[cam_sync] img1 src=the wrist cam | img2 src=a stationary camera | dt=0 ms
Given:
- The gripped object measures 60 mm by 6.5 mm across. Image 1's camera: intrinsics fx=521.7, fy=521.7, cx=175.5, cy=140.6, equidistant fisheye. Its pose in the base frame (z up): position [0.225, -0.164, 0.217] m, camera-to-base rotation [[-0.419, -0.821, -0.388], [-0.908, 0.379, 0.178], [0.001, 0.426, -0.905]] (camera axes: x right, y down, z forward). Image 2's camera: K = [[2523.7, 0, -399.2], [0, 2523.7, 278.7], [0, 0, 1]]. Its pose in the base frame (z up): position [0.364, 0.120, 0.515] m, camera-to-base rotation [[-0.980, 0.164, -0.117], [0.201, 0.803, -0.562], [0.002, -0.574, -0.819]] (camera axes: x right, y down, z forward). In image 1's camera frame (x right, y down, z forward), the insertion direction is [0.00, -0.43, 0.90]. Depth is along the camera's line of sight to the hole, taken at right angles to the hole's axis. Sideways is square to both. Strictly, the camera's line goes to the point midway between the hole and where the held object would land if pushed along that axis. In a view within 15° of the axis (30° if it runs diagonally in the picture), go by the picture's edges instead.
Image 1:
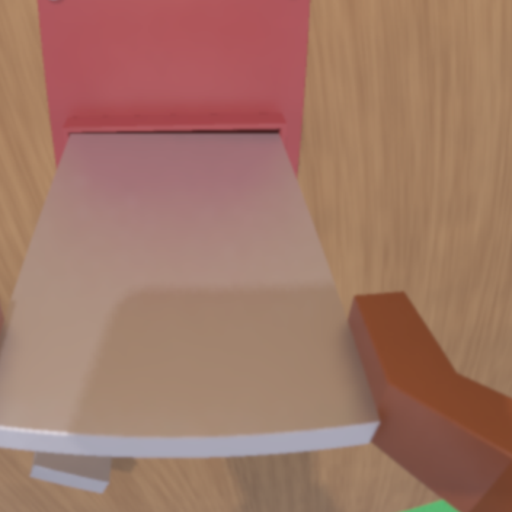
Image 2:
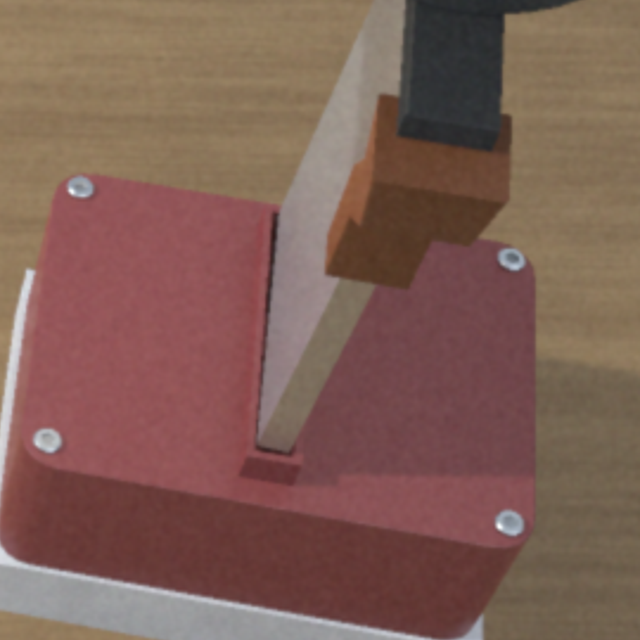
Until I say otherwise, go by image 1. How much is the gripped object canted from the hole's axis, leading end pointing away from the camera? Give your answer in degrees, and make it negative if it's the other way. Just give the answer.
-2.4

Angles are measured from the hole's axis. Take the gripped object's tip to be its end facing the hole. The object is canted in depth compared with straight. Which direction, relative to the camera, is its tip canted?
Toward the camera

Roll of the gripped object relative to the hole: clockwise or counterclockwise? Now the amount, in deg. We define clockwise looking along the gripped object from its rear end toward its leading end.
Clockwise, 1.1°
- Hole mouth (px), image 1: (174, 143)
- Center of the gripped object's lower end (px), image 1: (174, 143)
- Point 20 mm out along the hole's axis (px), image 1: (174, 177)
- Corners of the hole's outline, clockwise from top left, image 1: (69, 133), (280, 129), (278, 152), (72, 156)
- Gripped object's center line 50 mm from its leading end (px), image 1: (175, 257)
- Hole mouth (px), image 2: (283, 329)
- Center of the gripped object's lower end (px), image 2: (283, 328)
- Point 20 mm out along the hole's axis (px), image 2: (305, 273)
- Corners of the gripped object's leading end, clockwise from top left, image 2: (279, 211), (309, 218), (288, 452), (256, 445)
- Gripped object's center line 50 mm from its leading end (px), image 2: (353, 183)
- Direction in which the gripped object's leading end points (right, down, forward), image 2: [-0.04, 0.57, 0.82]
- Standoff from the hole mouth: 0.4 mm
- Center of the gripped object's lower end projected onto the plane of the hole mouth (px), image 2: (283, 329)
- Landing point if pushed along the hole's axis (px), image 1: (174, 143)
